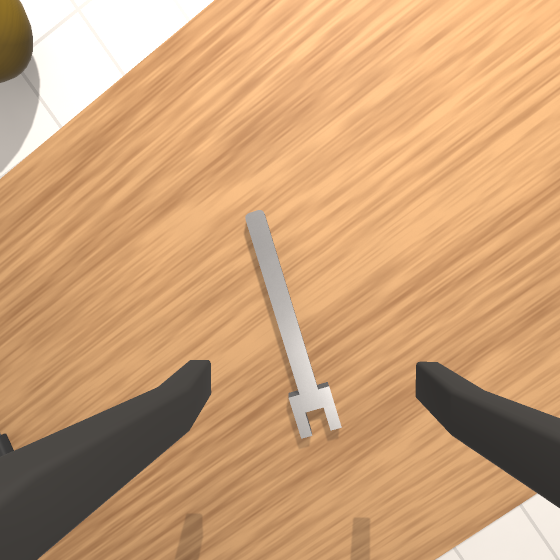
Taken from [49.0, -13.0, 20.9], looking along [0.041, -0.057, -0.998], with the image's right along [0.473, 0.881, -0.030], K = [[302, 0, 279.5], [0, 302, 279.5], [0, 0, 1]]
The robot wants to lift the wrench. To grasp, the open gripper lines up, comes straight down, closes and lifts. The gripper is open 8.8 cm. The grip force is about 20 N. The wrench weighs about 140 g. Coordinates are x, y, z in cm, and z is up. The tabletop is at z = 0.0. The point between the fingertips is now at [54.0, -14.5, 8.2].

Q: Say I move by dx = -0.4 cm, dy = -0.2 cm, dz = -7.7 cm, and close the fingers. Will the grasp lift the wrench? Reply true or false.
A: true

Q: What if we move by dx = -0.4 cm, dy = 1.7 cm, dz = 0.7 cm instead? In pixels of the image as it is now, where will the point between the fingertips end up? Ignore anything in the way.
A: [344, 358]

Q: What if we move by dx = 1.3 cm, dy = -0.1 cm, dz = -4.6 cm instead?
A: [314, 368]

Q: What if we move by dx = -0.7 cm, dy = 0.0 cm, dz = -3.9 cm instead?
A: [300, 340]

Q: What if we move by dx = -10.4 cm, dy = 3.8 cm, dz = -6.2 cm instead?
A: [279, 165]
